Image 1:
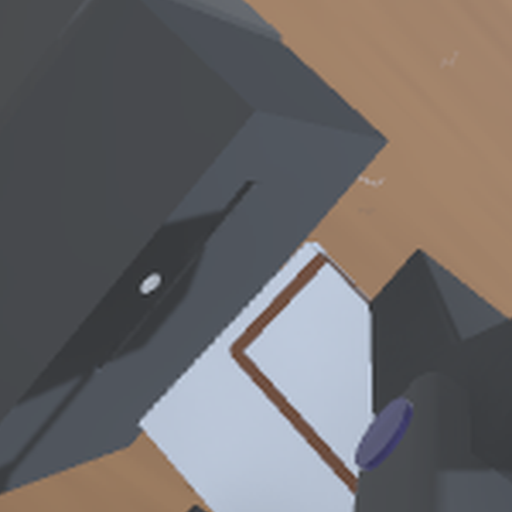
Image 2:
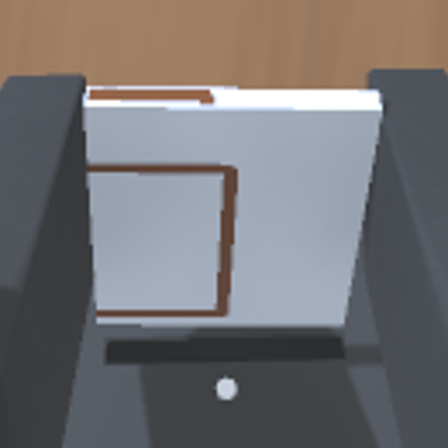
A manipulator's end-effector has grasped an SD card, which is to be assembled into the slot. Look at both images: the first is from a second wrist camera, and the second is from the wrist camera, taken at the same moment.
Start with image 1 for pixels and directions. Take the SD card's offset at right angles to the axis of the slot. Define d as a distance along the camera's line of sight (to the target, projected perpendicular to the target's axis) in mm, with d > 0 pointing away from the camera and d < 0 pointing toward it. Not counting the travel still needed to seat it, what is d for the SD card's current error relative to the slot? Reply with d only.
-1
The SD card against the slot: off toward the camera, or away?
toward the camera
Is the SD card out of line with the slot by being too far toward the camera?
Yes
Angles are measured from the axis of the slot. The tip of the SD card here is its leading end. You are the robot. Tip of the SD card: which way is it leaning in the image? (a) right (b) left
a
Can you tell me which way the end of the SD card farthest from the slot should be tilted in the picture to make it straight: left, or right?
Right
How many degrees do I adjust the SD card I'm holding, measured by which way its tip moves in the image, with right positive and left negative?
-1.9°
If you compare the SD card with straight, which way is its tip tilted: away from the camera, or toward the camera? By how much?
Toward the camera, 2.3 degrees
